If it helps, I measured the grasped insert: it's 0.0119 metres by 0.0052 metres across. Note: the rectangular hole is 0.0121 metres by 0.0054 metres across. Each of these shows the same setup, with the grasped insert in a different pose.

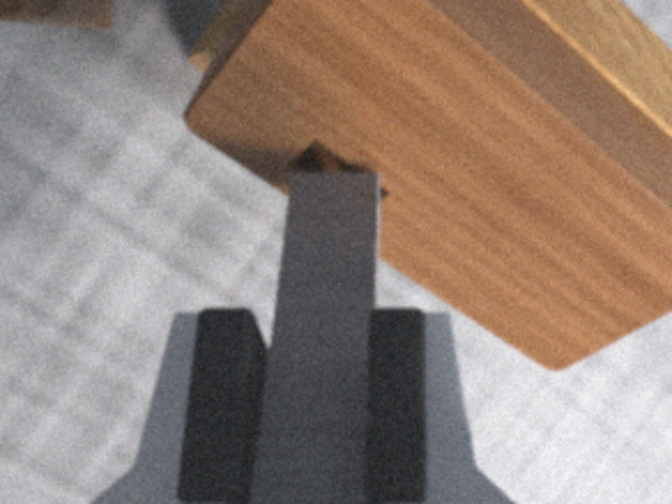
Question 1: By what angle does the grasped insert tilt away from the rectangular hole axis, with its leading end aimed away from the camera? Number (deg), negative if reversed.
-2
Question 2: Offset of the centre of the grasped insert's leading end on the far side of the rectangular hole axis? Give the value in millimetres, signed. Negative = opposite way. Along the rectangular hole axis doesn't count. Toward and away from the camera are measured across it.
0
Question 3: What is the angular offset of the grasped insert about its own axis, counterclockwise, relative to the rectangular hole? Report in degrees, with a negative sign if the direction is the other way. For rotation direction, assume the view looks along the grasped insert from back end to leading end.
39
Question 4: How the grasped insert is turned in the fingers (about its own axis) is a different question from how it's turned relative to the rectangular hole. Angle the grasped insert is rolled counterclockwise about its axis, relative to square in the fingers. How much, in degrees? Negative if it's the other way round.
0
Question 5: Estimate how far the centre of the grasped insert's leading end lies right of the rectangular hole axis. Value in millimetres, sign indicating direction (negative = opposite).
0
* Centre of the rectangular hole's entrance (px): [337, 179]
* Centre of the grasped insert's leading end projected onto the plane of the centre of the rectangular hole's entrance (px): [338, 179]

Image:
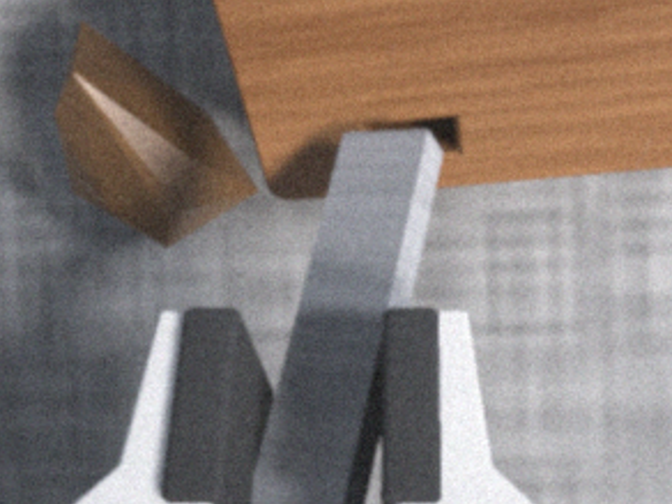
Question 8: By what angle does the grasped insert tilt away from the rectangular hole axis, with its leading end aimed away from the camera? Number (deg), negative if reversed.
-28
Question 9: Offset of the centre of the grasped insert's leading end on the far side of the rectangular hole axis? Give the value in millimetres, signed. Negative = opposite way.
-3
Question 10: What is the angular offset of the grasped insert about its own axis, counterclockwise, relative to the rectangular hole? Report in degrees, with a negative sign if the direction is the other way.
13
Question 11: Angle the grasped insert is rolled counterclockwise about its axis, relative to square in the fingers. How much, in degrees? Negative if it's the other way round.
23
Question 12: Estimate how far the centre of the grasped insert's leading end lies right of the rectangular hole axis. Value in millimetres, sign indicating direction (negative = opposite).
-2
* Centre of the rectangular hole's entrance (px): [411, 140]
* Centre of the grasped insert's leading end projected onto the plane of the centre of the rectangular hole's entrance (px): [395, 118]

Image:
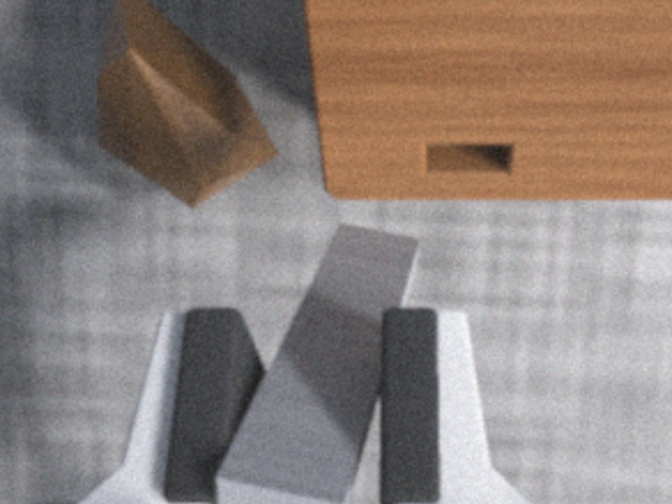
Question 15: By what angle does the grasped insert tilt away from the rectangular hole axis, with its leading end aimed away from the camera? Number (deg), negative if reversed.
20
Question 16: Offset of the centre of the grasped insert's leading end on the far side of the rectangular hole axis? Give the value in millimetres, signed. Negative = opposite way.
7
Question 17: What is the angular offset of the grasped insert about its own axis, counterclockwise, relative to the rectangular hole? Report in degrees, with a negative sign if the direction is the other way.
-7
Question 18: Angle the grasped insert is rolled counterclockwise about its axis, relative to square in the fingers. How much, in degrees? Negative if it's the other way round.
-9
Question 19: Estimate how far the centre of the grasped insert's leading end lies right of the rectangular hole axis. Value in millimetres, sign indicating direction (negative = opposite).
-13
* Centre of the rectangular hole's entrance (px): [466, 161]
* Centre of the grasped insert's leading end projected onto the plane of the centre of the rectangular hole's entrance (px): [379, 197]

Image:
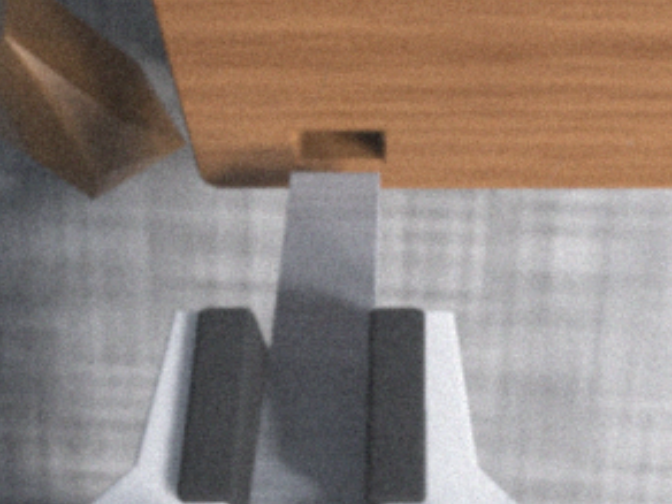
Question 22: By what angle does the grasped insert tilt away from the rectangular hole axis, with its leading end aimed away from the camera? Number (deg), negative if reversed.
0
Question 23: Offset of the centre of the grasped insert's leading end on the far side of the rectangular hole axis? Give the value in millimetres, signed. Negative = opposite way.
0
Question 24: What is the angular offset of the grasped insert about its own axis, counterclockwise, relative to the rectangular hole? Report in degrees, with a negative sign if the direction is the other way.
0
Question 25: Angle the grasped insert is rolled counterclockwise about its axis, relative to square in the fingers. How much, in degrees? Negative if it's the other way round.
0
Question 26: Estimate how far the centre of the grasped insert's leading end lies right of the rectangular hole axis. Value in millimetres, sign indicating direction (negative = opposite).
0
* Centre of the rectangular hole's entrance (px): [339, 148]
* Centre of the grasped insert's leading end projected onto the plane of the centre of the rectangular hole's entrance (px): [339, 148]

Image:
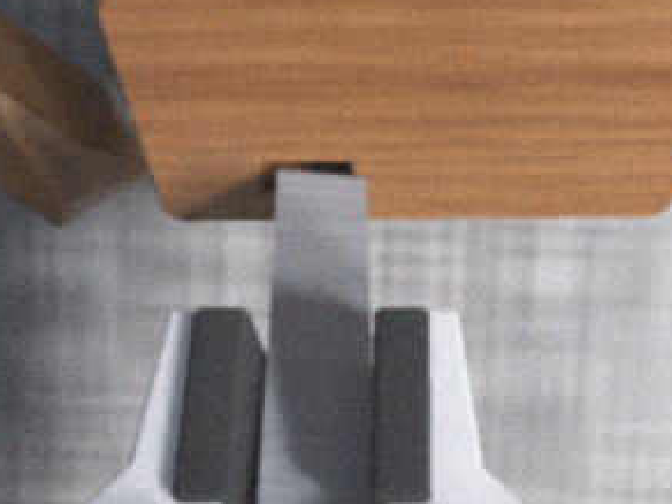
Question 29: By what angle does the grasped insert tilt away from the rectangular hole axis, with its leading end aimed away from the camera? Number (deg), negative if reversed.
1
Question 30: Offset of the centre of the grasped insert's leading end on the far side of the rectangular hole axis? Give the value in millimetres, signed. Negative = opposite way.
0
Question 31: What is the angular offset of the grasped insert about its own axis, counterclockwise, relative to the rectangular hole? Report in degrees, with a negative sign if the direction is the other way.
-10
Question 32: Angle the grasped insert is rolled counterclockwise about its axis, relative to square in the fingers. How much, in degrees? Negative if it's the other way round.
-10
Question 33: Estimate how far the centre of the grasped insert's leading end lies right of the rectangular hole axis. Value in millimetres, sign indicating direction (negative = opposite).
2
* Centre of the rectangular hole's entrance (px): [306, 179]
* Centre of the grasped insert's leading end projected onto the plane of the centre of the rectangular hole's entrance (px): [320, 183]

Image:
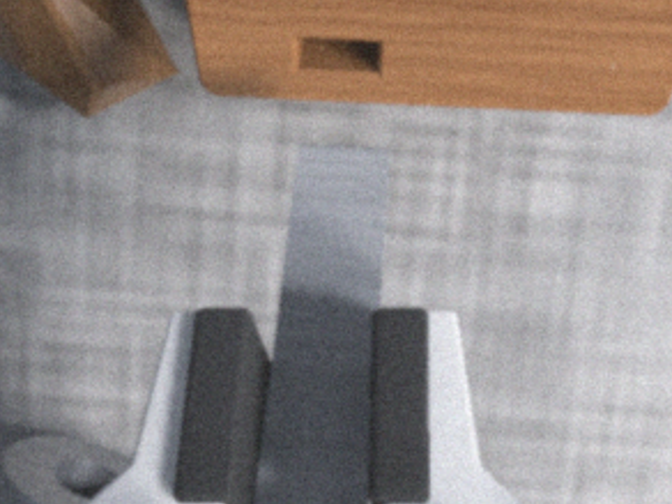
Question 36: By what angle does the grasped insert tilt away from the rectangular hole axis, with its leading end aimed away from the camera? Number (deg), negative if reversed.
-11
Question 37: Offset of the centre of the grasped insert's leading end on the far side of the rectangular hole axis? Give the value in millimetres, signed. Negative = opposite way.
-1
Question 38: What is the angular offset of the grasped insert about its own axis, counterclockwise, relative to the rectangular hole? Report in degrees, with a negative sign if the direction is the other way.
0
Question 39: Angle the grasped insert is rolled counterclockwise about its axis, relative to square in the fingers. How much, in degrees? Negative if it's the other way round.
-3
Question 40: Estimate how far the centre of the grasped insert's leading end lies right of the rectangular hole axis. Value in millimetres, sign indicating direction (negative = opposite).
2
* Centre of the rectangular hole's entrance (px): [337, 57]
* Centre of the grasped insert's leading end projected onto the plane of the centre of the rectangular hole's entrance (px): [352, 54]

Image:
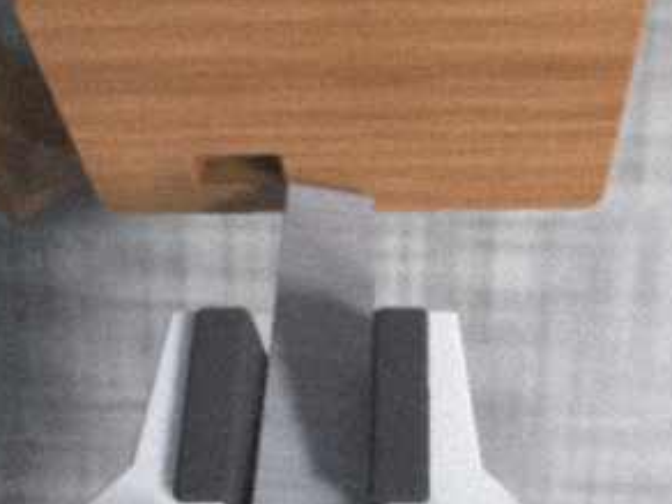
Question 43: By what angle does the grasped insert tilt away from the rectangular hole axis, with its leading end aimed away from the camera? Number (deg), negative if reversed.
7
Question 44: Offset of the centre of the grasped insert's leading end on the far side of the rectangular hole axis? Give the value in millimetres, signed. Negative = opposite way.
1
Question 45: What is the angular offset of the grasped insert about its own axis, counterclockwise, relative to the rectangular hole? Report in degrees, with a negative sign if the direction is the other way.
-14
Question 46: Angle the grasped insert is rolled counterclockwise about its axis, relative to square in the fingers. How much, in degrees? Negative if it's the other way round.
-13
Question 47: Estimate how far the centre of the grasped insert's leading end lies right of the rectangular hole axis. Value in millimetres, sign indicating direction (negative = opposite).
13
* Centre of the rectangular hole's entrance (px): [237, 173]
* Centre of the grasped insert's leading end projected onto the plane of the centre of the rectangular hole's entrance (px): [330, 190]

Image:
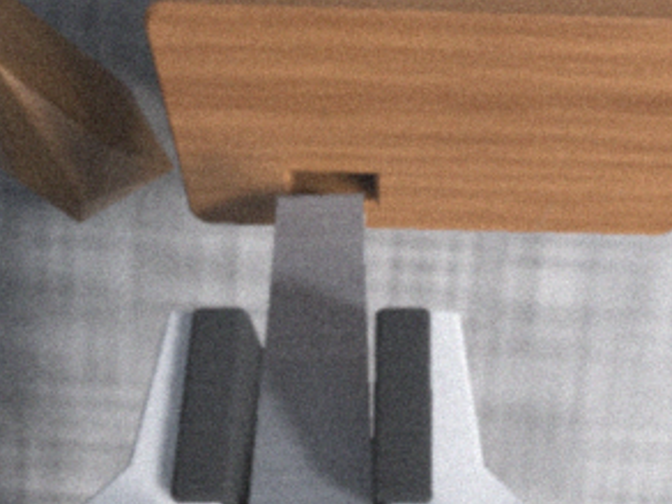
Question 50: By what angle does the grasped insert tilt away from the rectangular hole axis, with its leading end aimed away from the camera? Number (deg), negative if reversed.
9
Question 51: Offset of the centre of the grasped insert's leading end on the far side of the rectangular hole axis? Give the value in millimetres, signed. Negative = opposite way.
1
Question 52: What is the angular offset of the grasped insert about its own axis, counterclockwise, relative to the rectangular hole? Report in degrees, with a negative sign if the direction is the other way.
2
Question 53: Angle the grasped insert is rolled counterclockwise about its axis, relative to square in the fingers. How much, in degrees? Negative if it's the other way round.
0
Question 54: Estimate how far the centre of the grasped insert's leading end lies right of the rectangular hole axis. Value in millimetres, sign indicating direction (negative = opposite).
-1
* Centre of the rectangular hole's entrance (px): [332, 188]
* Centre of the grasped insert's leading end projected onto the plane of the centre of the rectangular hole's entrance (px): [323, 192]
